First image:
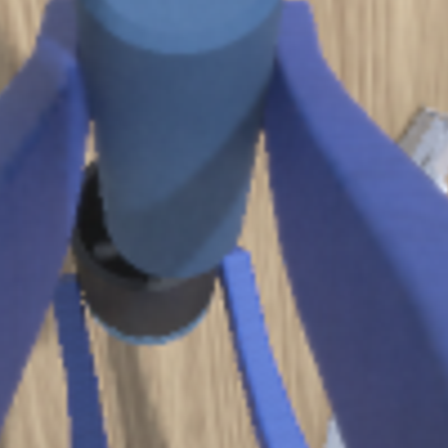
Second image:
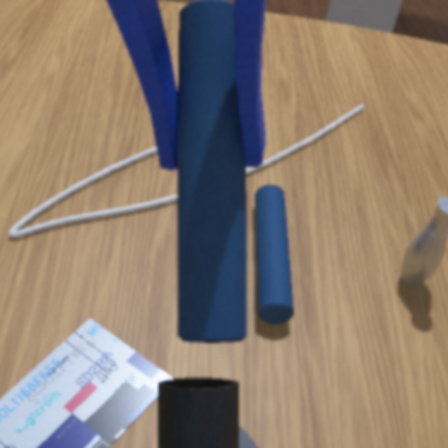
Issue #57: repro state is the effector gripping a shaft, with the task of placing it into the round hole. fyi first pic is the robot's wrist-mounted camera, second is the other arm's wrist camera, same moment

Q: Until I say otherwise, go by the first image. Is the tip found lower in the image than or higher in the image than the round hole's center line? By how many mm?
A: lower, 2.7 mm
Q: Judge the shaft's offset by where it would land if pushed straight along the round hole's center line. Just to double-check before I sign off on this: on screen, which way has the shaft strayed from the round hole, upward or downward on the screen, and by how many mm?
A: Downward, 2.7 mm
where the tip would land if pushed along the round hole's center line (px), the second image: (211, 384)
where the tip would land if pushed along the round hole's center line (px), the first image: (174, 234)
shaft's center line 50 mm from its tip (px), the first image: (176, 101)
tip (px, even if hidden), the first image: (174, 214)
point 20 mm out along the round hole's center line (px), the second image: (198, 308)
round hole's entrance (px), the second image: (198, 382)
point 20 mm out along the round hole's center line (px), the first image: (142, 179)
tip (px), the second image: (212, 340)
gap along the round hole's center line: 11.7 mm
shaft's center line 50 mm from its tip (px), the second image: (211, 152)
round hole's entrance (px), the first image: (144, 216)
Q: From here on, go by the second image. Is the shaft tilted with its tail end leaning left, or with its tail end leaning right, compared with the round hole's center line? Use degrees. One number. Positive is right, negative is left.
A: 0.0
